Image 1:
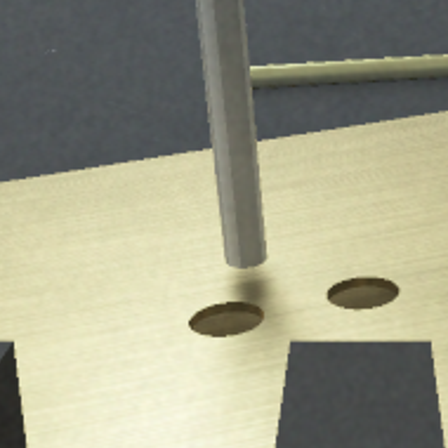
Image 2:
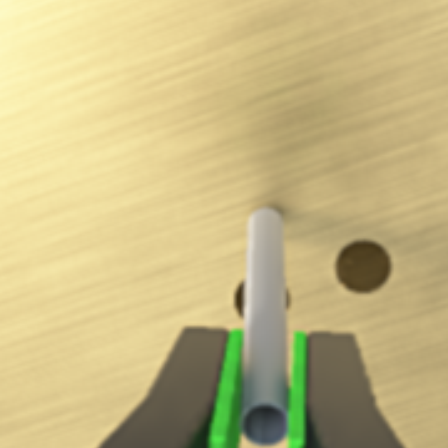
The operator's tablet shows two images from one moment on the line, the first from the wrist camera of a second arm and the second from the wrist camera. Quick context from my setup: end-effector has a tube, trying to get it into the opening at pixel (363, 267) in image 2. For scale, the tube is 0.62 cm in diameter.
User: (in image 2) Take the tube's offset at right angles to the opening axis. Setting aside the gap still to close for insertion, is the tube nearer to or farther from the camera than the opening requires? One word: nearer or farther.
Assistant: nearer

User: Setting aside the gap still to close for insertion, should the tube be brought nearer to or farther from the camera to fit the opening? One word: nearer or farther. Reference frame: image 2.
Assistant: farther

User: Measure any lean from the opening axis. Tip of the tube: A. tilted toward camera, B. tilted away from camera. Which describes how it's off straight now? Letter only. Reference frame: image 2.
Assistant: A

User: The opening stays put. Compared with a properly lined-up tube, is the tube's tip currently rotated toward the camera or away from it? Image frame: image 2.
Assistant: The tip is rotated 2° toward the camera.

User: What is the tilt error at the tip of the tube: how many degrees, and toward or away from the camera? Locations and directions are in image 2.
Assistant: 2° toward the camera

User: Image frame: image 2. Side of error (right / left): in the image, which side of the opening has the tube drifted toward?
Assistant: Left

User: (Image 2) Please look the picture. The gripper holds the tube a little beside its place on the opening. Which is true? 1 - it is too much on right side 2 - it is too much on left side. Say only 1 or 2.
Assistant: 2

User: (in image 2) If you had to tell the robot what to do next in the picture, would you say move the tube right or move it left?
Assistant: I'd say move it right.
